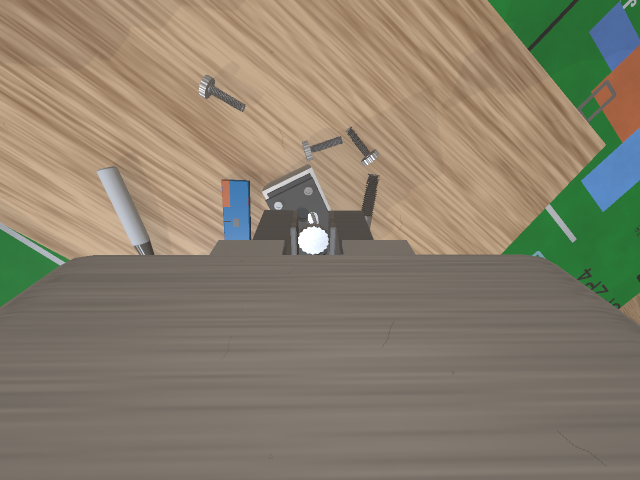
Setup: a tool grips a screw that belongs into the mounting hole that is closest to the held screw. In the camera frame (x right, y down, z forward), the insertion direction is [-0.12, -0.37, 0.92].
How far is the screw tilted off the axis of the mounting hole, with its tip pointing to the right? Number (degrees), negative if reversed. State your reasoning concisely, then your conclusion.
Tip at (313, 216)
20 mm back along its center line: (313, 232)
If it were straight, that would be at (317, 228)
The difference has a component of 4.6 px to the left
At about 2.06 px/mm, that's 4.6 / 2.06 = 2.2 mm
Its tail end leans asin(2.2 / 20) = 6° that way, so its tip points to the right
Answer: 6
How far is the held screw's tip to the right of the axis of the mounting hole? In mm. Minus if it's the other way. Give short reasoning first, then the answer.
Tip at (313, 216), mounting hole at (303, 214)
Gap along the axis ≈ 9.5 mm
Pushed straight in, it lands at (311, 211)
Its miss has a component of 8.2 px to the right
Scale that way ≈ 1.71 px/mm
Offset = 8.2 / 1.71 = 4.8 mm
Answer: 4.8
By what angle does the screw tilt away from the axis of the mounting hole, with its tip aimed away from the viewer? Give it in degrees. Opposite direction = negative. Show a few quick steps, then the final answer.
Tip at (313, 216)
20 mm back along its center line: (313, 232)
If it were straight, that would be at (317, 228)
The difference has a component of 2.7 px away from the viewer
At about 1.93 px/mm, that's 2.7 / 1.93 = 1.4 mm
Its tail end leans asin(1.4 / 20) = 4° that way, so its tip points toward the viewer
Answer: -4
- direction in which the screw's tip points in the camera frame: [-0.03, -0.46, 0.89]
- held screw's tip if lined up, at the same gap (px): (304, 218)
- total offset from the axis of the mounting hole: 4.8 mm
